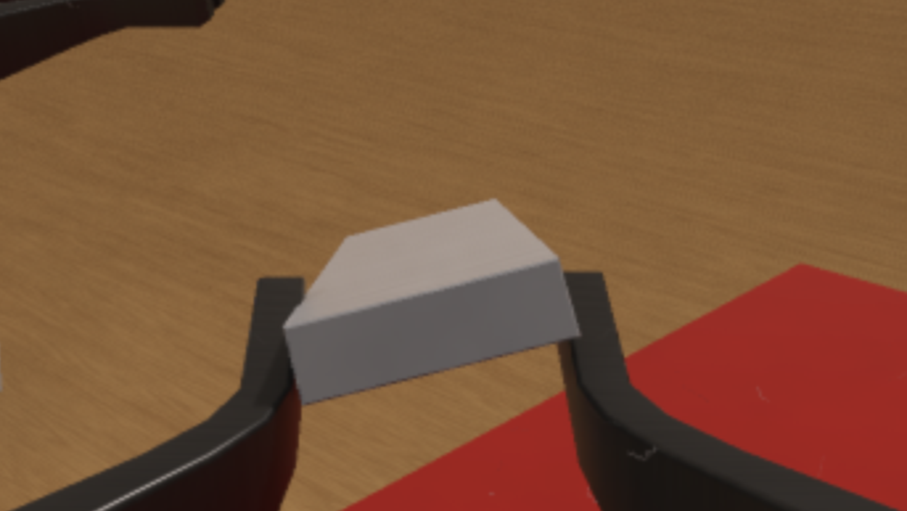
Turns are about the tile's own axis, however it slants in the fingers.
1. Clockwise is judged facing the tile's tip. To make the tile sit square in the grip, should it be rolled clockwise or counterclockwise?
counterclockwise
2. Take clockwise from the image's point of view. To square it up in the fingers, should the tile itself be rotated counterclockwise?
no
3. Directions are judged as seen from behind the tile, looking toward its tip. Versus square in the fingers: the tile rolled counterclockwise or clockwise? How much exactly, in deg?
13 degrees counterclockwise
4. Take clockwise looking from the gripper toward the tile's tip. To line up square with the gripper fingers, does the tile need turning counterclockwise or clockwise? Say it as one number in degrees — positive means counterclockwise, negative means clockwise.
-13
